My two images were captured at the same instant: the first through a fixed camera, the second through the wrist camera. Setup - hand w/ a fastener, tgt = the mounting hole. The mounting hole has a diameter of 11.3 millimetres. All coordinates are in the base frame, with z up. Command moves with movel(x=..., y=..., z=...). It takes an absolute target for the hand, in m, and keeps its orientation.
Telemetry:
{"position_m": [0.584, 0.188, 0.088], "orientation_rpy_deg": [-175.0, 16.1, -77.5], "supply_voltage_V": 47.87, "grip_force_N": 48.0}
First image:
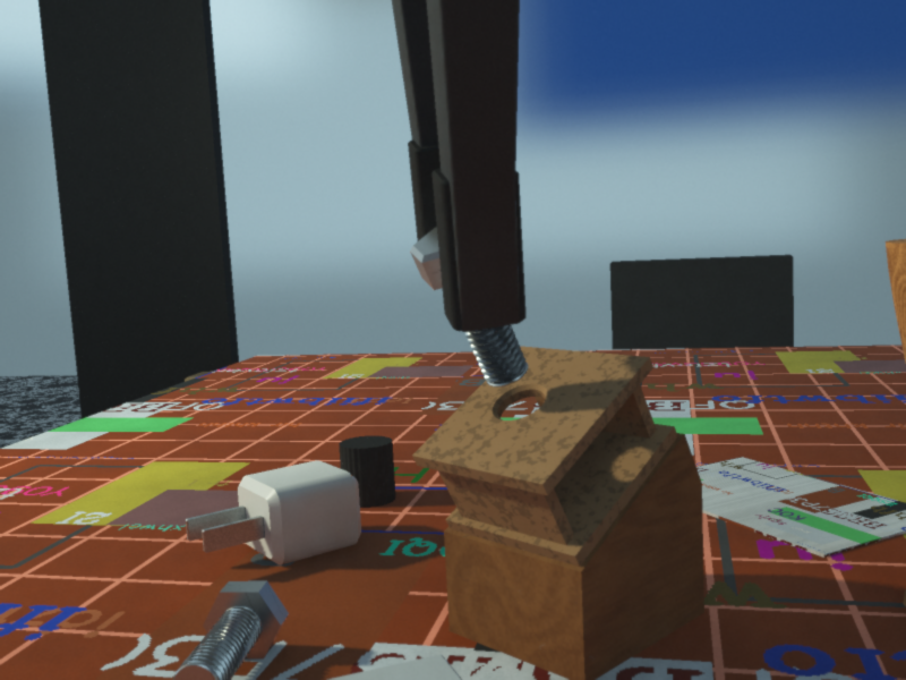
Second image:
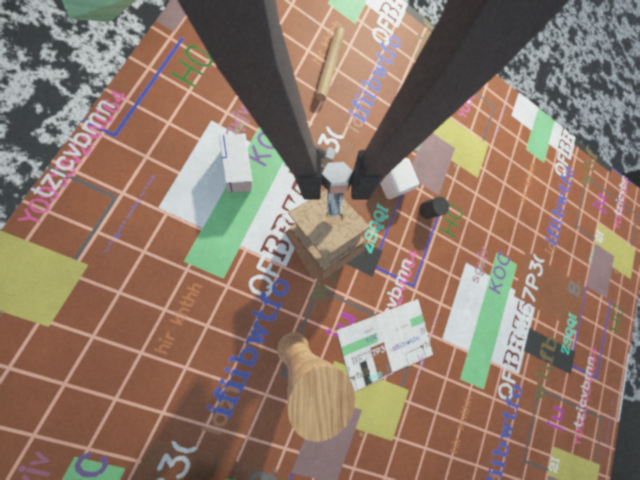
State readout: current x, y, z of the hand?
[0.584, 0.188, 0.088]
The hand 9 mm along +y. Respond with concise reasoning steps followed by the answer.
Now at [0.584, 0.188, 0.088]
Move by [0.000, 0.009, 0.000]
x: 0.584 + 0.000 = 0.584
y: 0.188 + 0.009 = 0.197
z: 0.088 + 0.000 = 0.088
Answer: movel(x=0.584, y=0.197, z=0.088)
